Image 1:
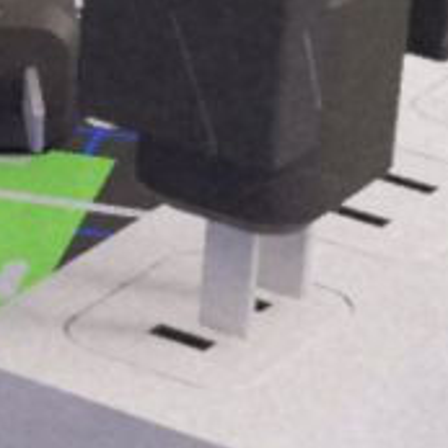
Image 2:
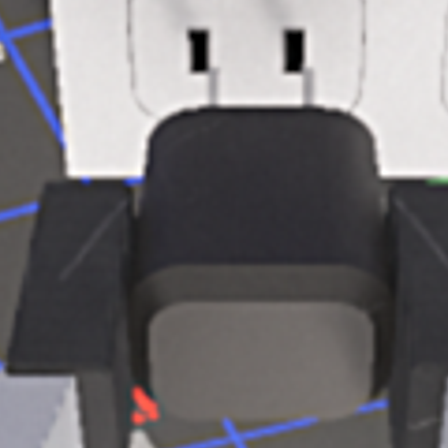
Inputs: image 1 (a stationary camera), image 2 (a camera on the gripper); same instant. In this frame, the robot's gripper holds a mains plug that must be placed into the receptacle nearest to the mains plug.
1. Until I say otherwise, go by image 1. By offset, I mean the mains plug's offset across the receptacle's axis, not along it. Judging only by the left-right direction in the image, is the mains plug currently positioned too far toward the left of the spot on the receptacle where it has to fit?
No
